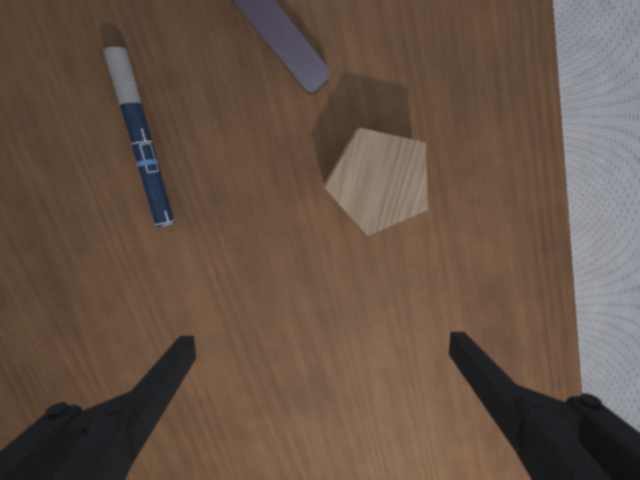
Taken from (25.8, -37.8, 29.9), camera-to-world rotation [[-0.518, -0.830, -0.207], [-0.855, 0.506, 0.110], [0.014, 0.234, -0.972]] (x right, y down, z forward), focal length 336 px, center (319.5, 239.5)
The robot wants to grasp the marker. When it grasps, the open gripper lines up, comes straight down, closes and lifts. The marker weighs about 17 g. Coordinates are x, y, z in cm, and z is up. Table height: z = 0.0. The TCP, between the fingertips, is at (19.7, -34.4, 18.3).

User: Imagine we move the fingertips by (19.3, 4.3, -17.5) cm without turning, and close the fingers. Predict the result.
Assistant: It's held firmly, and lifts cleanly.

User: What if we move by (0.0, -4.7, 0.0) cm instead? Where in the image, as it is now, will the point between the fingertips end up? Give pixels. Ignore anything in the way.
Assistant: (430, 286)

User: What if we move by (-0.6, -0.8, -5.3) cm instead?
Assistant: (338, 294)

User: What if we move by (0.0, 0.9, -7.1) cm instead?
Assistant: (306, 288)

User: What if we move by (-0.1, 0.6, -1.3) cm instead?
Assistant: (311, 337)

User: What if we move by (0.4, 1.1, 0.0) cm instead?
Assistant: (294, 350)

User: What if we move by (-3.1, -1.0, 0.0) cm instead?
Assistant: (383, 393)

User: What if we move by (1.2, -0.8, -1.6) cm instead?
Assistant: (323, 293)
